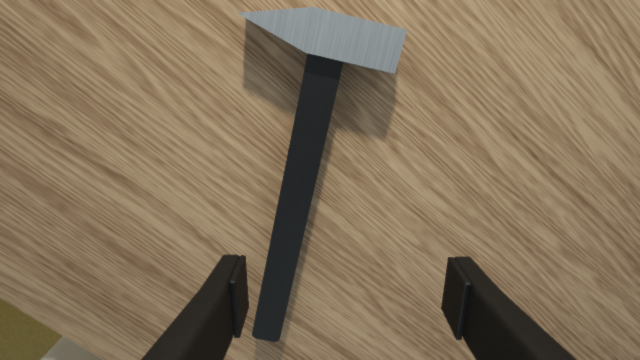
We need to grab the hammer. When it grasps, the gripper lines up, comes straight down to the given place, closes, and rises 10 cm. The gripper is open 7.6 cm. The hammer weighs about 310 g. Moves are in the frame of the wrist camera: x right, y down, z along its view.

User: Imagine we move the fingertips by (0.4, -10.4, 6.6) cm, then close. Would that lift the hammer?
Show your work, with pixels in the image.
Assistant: Open fingertips: (278, 66) and (410, 67)
Their height above the table: 0.9 cm
Way in: clear.
The fingers overlap it by 1.4 cm from their tips.
Width at the pads: 5.9 cm
Once gripped, the pads press on it about 15° from head-on.
Weight: about 310 g
Center of mass: (329, 63), 0.7 cm horizontally from the middle of where it's gripped
The pads can hold that.
Answer: Yes
